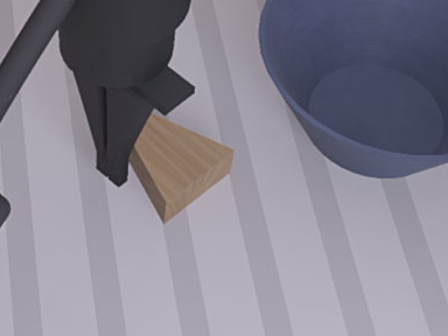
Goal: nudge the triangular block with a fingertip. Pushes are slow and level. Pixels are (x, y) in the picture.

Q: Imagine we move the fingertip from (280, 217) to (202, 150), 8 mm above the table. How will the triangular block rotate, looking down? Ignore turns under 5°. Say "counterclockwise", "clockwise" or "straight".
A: counterclockwise
